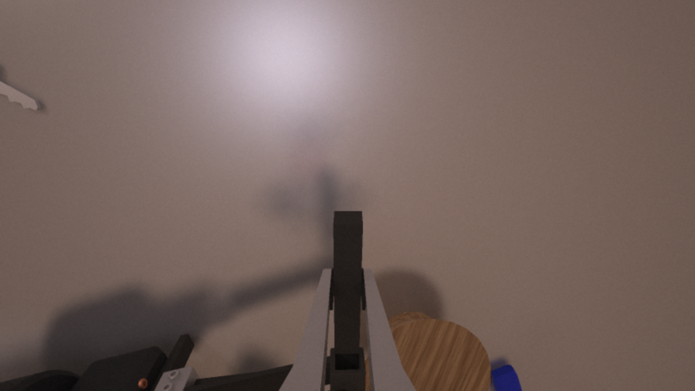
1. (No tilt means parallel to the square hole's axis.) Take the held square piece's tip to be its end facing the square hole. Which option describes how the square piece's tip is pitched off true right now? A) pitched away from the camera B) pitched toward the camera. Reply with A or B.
A
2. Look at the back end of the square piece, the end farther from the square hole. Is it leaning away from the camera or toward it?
Toward it
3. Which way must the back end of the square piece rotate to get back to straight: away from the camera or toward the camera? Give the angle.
Away from the camera, 3°
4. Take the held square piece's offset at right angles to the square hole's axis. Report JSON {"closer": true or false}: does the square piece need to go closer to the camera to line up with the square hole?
{"closer": true}
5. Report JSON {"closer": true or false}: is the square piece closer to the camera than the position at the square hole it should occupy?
{"closer": false}
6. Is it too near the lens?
No
